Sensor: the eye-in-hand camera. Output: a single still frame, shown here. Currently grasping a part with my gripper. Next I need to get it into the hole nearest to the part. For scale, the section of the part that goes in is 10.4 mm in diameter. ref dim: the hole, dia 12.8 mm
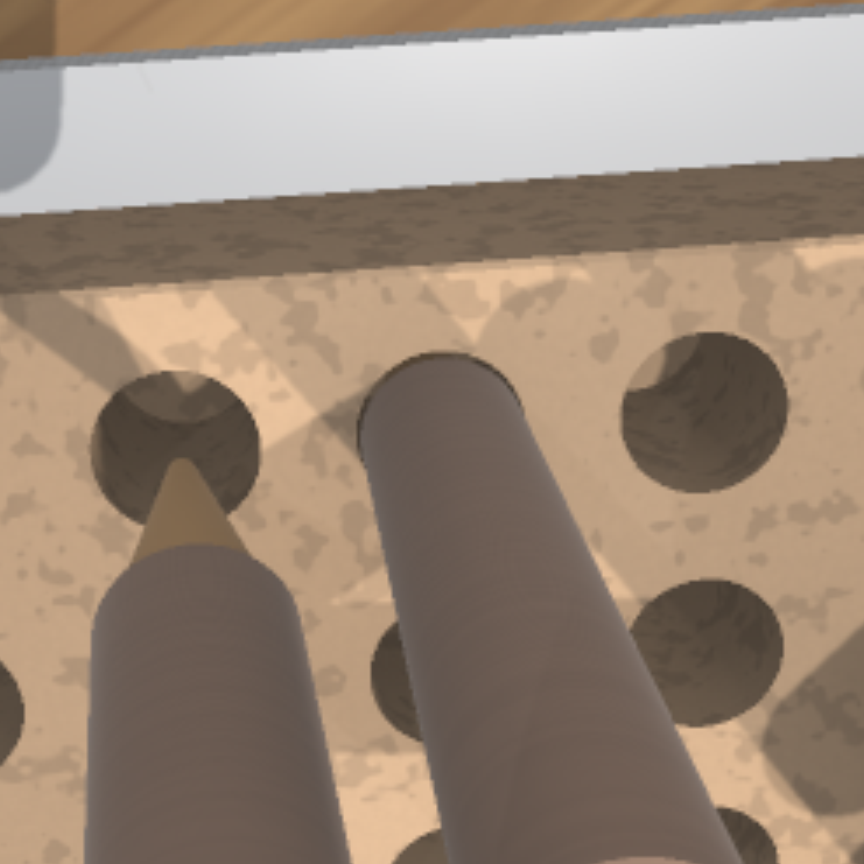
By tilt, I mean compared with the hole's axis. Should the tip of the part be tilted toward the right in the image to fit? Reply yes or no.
yes

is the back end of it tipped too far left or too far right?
right

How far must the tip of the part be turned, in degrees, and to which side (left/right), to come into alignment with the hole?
3 degrees, right
